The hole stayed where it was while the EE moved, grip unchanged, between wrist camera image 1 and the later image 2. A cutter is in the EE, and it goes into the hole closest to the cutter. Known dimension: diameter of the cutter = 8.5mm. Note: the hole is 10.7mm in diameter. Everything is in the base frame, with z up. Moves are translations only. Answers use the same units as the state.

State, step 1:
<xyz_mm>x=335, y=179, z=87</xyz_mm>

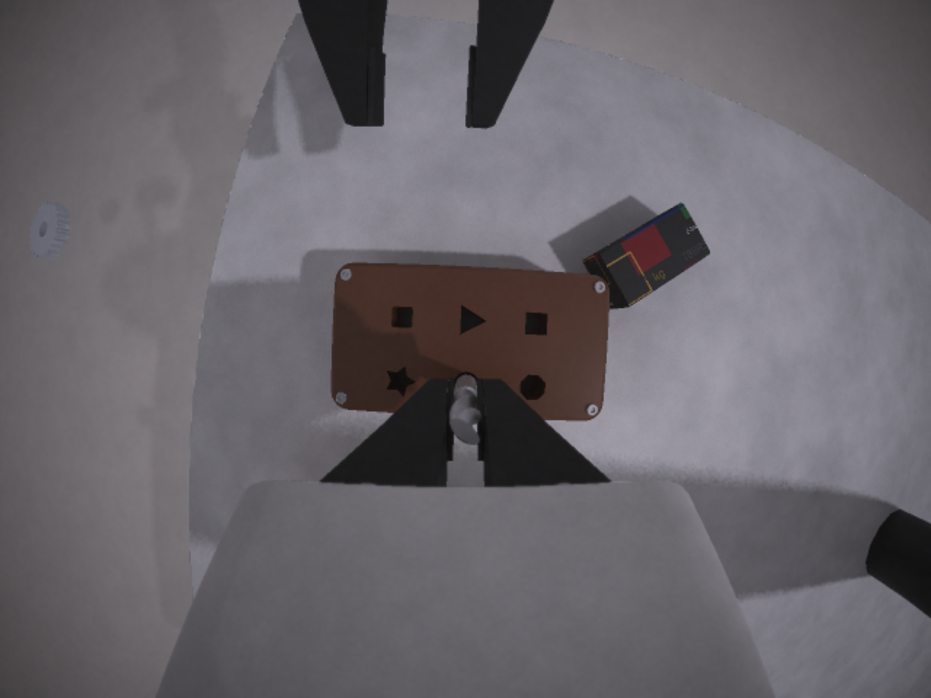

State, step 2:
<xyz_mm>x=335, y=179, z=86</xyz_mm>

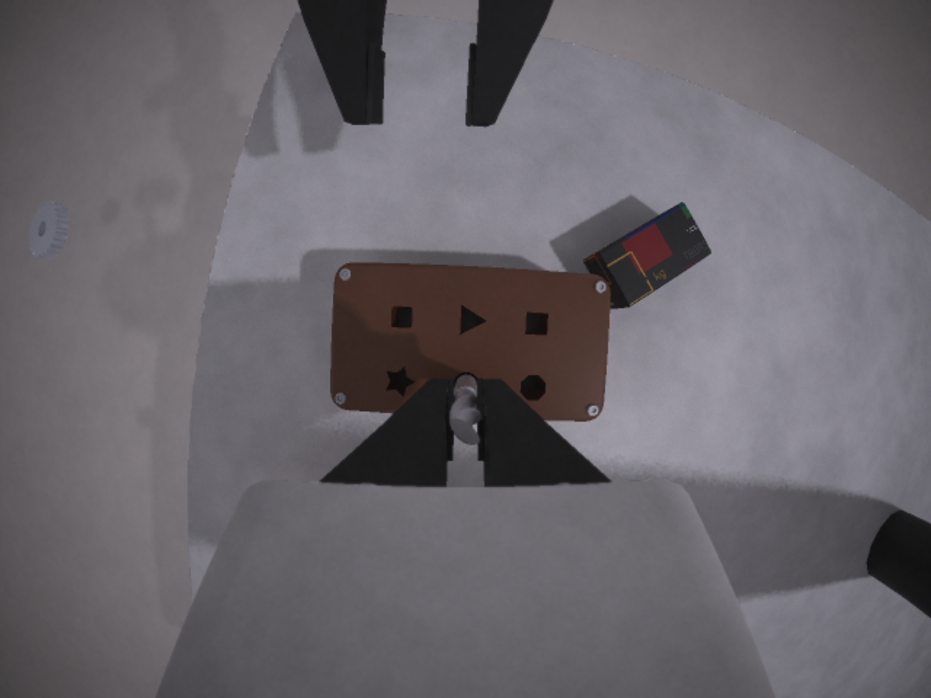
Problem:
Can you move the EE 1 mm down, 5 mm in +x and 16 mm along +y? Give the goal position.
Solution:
x=340, y=195, z=85

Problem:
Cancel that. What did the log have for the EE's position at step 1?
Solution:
x=335, y=179, z=87
